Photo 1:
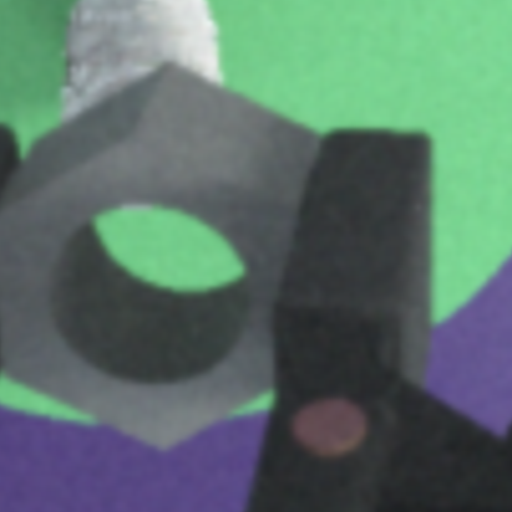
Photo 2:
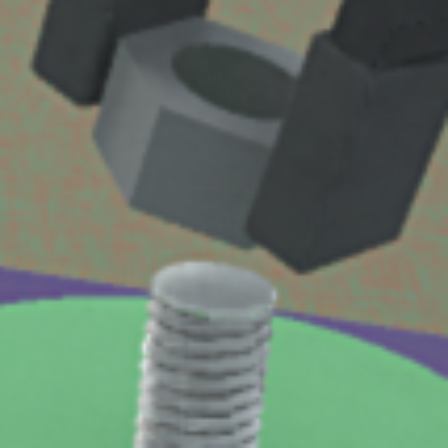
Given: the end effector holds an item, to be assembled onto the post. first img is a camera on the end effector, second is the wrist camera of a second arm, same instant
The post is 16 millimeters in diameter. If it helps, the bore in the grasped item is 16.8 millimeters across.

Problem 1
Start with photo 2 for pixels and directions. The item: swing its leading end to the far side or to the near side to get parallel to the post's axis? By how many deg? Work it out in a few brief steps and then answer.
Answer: If it were straight, the item would be seen about 71° from end-on
It's seen about 62° from end-on
Its tail end leans 71 - 62 = 9° to the near side, so its leading end points to the far side
Final answer: Near side, 9°
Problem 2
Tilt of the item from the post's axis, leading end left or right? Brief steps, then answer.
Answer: Leading end at [206, 180]
10 mm back along its center line: [231, 108]
If it were straight, that would be at [215, 99]
The difference has a component of 16.6 px right
At about 8.49 px/mm, that's 16.6 / 8.49 = 2.0 mm
Its tail end leans asin(2.0 / 10) = 12° that way, so its leading end points left
Final answer: Left
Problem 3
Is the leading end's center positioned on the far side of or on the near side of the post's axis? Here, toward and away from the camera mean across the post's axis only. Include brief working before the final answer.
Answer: Photo 2: leading end at [206, 180], post at [213, 285]
Photo 1: leading end at [184, 208], post at [144, 140]
Let g be the gap along the axis, d the offset away from photo 2's camera, and s the offset to the right in photo 2
s ≈ -2.2 mm
In photo 2 it looks 12.1 mm out along the axis: 0.93 g + 0.37 d = 12.1
In photo 1 it looks 3.3 mm across the axis (right is positive): 0.63 d - 0.78 s = 3.3
Solving: g = 12.0 mm, d = 2.5 mm
Final answer: Far side
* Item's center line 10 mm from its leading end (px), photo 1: [158, 272]
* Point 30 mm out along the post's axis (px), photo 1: [151, 325]
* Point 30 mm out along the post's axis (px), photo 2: [241, 41]
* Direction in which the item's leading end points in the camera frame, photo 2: [-0.29, 0.74, 0.61]
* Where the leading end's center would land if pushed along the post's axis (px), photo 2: [196, 275]
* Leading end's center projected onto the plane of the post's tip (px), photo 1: [180, 142]
